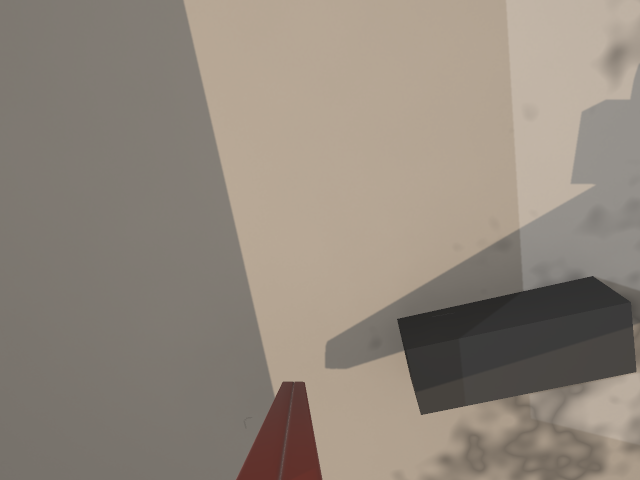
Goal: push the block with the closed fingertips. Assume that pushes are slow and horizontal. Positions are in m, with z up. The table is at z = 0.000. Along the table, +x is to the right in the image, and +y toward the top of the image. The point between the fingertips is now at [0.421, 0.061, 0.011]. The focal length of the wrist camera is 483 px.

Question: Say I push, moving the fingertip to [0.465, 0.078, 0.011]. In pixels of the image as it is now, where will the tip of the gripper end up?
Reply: [448, 340]

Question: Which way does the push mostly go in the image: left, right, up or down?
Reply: right

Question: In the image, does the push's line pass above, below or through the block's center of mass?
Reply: Above it

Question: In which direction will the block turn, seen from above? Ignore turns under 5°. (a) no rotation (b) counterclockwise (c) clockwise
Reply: c

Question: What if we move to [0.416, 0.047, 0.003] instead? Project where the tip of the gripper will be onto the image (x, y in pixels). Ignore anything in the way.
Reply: [283, 413]
